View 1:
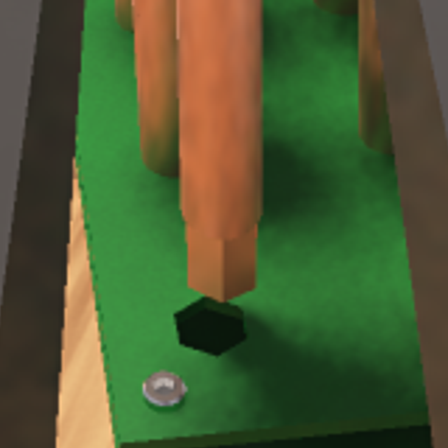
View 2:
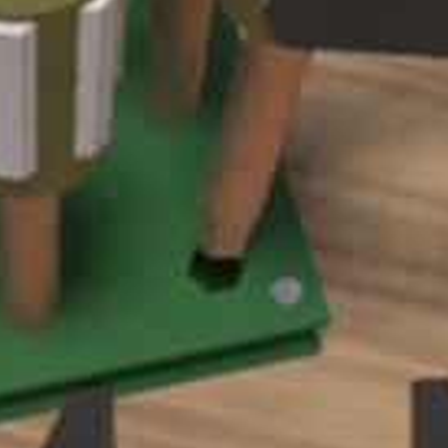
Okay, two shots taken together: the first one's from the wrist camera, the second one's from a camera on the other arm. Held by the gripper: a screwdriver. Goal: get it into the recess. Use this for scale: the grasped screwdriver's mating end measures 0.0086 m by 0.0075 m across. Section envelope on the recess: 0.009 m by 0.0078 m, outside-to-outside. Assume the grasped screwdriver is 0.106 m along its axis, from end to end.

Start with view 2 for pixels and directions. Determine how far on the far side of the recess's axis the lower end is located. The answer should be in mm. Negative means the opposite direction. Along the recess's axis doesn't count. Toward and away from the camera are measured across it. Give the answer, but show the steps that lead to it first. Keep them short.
View 2: lower end at (221, 235), recess at (215, 267)
View 1: lower end at (221, 275), recess at (211, 325)
Let g be the gap along the axis, d the offset away from view 2's camera, and s the offset to the right in view 2
s ≈ -0.1 mm
In view 2 it looks 4.7 mm out along the axis: 0.44 g + 0.9 d = 4.7
In view 1 it looks 5.2 mm out along the axis: 0.7 g - 0.22 d - 0.68 s = 5.2
Solving: g = 7.8 mm, d = 1.4 mm
Answer: 1.4
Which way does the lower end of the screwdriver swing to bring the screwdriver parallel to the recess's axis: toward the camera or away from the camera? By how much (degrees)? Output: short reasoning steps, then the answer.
Lower end at (221, 235)
30 mm back along its center line: (254, 126)
If it were straight, that would be at (240, 131)
The difference has a component of 7.4 px away from the camera
At about 6.63 px/mm, that's 7.4 / 6.63 = 1.1 mm
Its rear end leans asin(1.1 / 30) = 2° that way, so its lower end points toward the camera
Answer: Away, 2°
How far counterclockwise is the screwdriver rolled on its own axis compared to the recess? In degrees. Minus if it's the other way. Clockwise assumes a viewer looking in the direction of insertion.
-8
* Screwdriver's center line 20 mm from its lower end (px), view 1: (220, 138)
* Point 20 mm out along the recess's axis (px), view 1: (205, 185)
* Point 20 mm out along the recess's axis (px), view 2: (227, 204)
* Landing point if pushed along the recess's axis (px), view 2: (216, 259)
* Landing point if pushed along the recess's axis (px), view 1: (223, 327)
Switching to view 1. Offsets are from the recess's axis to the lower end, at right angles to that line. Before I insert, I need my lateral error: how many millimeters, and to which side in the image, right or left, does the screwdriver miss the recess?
1.4 mm, right
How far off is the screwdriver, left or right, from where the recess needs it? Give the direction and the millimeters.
1.4 mm right
